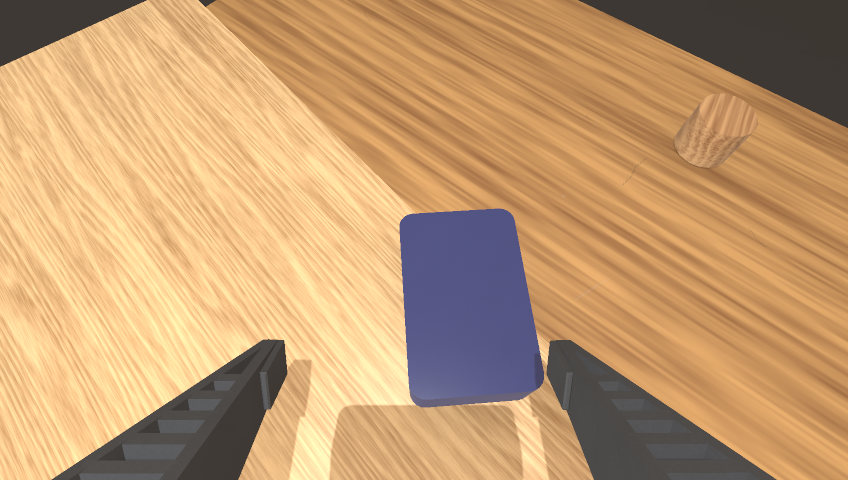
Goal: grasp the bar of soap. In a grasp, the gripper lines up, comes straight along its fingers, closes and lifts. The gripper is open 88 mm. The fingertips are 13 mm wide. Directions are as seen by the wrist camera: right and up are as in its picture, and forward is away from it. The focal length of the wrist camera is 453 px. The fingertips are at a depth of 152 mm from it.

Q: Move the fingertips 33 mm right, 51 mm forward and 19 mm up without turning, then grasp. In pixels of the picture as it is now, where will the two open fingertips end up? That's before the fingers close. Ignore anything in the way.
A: (393, 285) and (588, 285)

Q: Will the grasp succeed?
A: Yes

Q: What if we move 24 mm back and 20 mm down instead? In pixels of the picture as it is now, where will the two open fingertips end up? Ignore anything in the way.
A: (260, 447) and (570, 447)

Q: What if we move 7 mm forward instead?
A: (292, 351) and (542, 352)

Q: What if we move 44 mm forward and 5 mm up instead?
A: (317, 317) and (519, 318)

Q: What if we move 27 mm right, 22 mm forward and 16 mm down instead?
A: (374, 382) and (601, 382)

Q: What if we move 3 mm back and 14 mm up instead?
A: (283, 316) and (549, 317)

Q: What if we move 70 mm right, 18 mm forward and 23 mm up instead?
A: (487, 283) and (720, 284)

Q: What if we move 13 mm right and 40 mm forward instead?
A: (346, 332) and (553, 332)
